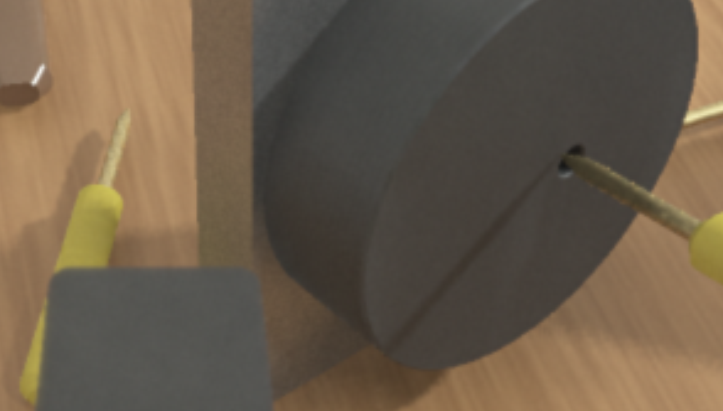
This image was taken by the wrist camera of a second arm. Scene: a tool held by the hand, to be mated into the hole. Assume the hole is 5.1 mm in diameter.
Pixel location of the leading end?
(561, 155)
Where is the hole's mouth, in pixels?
(571, 161)
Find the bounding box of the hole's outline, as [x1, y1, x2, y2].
[559, 146, 583, 175]
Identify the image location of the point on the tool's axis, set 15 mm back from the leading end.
(636, 198)
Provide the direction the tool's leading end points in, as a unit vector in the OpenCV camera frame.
[-0.52, -0.44, 0.73]
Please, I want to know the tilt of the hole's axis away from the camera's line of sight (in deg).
62
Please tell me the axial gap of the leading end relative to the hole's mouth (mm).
0.2
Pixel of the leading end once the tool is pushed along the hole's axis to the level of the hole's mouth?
(560, 154)
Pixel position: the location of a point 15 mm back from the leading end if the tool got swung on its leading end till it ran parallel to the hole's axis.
(640, 206)
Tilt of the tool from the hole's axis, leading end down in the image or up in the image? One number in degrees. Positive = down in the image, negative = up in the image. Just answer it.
3
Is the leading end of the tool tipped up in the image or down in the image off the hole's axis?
Down
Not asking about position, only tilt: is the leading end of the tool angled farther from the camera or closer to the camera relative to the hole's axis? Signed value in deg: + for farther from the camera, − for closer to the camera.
8
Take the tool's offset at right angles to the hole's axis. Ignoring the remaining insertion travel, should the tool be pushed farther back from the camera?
Yes.
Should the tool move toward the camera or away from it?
away
